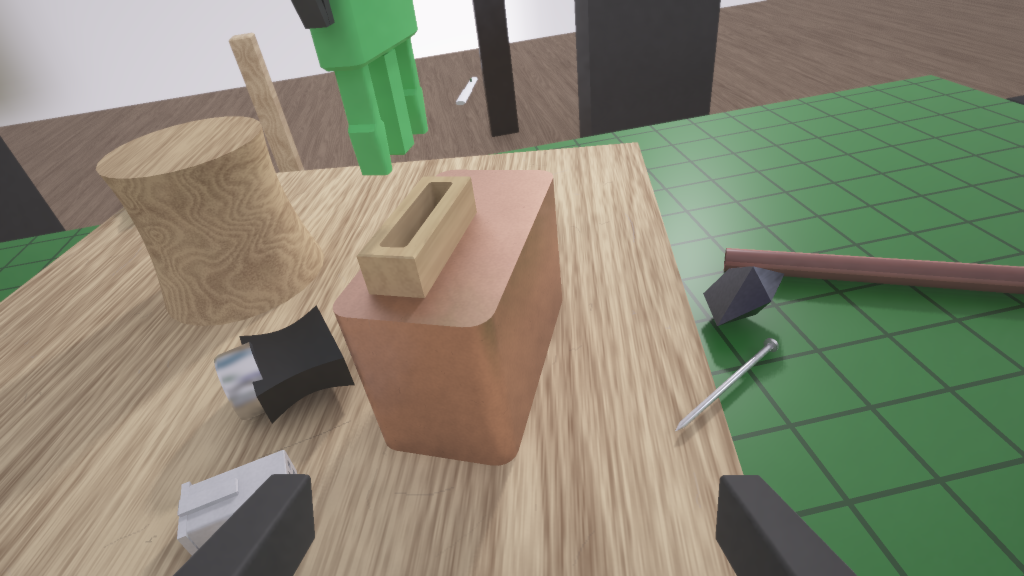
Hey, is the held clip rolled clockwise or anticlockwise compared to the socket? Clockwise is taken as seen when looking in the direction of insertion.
anticlockwise
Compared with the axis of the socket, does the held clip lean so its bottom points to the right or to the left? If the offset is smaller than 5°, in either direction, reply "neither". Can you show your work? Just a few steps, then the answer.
Bottom at [397, 150]
30 mm back along its center line: [368, 20]
If it were straight, that would be at [365, 21]
The difference has a component of 3.2 px to the right
At about 4.59 px/mm, that's 3.2 / 4.59 = 0.7 mm
Its tail end leans asin(0.7 / 30) = 1° that way, so its bottom points to the left
So: neither
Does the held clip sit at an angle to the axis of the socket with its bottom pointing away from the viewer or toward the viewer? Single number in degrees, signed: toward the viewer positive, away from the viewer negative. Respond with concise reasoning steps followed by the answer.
If it were straight, the held clip would be seen about 69° from end-on
It's seen about 71° from end-on
Its tail end leans 71 - 69 = 2° away from the viewer, so its bottom points toward the viewer
So: 2
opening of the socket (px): [418, 211]
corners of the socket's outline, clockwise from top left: [429, 181], [453, 181], [405, 247], [377, 246]
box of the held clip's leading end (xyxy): [361, 129, 428, 175]
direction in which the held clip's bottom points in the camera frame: [0.10, 0.82, 0.56]
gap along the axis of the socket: 16.1 mm
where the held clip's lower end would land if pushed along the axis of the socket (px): [412, 207]
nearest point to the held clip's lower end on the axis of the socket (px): [404, 154]
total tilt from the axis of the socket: 2°
